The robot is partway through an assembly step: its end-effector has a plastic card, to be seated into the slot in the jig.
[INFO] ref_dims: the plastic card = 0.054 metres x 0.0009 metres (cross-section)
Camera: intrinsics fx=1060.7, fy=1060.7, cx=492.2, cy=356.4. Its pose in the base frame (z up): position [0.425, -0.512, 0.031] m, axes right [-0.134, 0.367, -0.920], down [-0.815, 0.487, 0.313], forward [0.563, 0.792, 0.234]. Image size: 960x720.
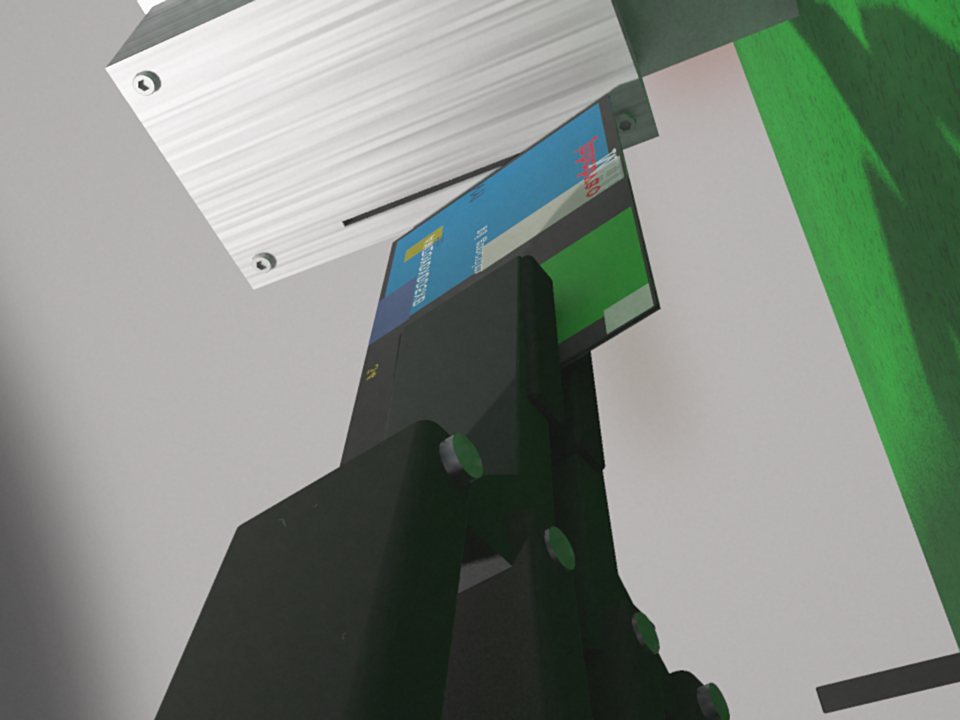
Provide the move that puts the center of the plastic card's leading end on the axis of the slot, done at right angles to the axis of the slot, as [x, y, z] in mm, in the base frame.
[-0.1, 0.3, 8.3]

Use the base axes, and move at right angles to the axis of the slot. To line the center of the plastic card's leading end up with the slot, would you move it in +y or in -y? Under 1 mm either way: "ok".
ok
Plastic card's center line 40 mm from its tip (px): (493, 259)

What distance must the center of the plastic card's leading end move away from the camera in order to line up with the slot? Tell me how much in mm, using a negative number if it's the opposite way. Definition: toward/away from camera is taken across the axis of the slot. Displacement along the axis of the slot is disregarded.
3.7

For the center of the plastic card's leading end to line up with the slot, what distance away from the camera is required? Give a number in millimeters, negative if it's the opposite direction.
3.7

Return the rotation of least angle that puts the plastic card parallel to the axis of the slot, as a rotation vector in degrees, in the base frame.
[0, 1, -6]
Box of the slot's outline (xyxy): [347, 130, 580, 225]
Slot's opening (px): (460, 179)
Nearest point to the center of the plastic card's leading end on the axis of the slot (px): (460, 187)
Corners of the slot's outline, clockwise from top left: (347, 220), (578, 130), (580, 136), (349, 225)

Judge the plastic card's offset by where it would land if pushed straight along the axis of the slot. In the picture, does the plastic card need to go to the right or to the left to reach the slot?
It needs to go to the left.

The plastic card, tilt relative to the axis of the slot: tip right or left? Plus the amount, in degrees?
Right, 1°

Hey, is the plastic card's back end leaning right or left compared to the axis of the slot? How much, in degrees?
Left, 1°

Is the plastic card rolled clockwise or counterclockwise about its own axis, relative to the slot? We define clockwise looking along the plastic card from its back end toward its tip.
Counterclockwise
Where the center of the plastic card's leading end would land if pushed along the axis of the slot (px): (496, 163)

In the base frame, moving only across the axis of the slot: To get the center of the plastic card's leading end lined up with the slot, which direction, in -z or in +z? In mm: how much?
+z, 8.3 mm
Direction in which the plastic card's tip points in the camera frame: [0.02, -0.52, 0.85]
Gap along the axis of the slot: 3.7 mm

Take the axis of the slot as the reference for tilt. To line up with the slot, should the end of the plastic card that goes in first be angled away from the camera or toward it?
toward

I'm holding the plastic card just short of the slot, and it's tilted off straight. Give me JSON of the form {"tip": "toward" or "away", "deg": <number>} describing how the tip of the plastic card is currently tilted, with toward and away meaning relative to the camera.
{"tip": "away", "deg": 6}
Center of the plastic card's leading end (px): (497, 172)

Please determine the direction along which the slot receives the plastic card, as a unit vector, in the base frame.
[0.94, 0.34, 0.00]
